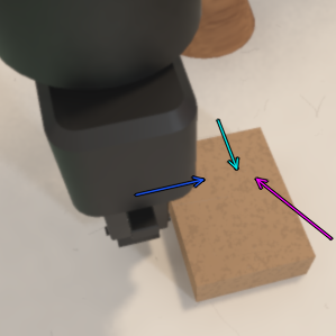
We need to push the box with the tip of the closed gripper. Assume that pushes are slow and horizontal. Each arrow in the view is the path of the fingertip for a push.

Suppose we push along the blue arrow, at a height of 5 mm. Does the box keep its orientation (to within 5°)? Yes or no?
No
